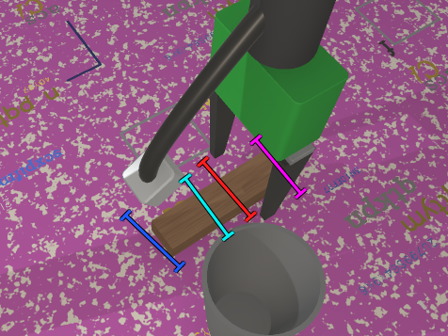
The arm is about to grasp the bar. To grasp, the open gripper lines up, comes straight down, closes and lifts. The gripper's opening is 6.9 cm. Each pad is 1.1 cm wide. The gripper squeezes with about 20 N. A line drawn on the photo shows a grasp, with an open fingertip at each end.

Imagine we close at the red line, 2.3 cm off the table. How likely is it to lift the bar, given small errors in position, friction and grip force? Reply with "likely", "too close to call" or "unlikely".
unlikely
